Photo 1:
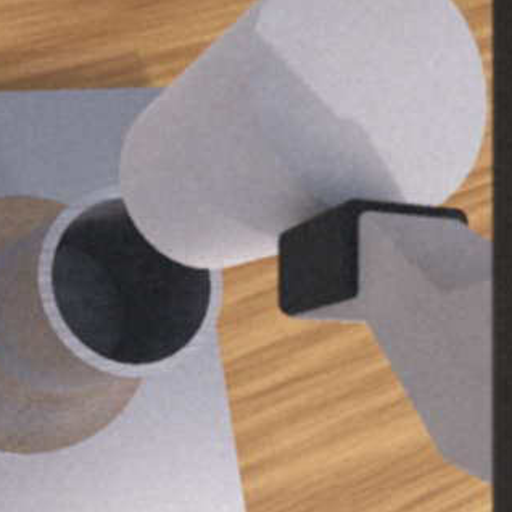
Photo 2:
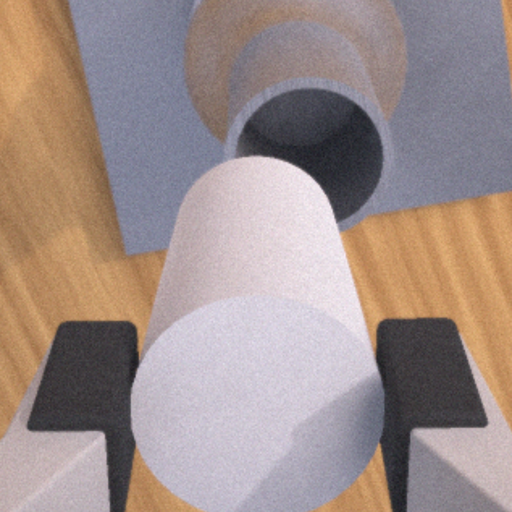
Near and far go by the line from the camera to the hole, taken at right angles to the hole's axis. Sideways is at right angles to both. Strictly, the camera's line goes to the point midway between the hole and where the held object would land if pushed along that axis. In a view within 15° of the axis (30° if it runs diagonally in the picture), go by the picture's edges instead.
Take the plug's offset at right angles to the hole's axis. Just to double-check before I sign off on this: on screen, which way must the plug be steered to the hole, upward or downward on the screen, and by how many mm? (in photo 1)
Downward, 8.5 mm
